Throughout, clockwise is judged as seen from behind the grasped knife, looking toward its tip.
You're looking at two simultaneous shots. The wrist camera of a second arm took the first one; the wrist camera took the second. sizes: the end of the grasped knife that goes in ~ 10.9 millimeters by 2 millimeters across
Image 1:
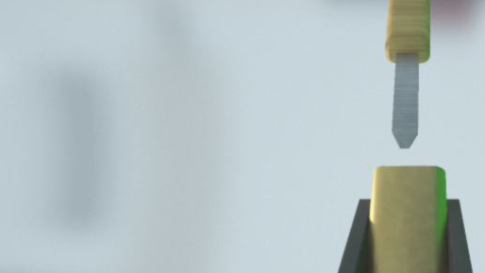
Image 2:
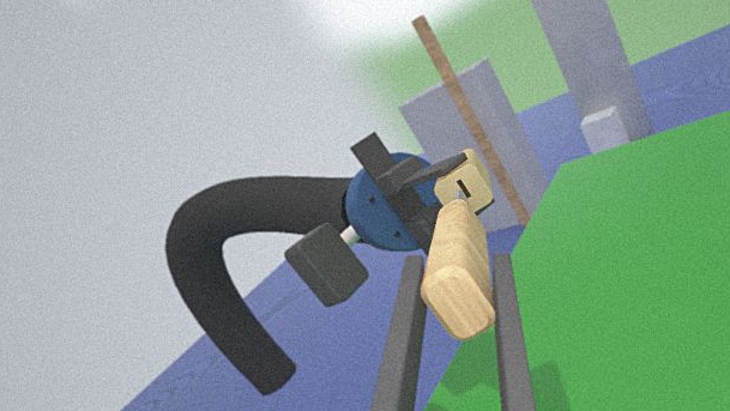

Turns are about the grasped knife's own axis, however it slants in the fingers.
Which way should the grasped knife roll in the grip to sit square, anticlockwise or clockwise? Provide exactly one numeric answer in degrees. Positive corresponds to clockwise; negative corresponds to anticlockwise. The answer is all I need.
31
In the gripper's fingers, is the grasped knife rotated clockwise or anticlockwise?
Anticlockwise
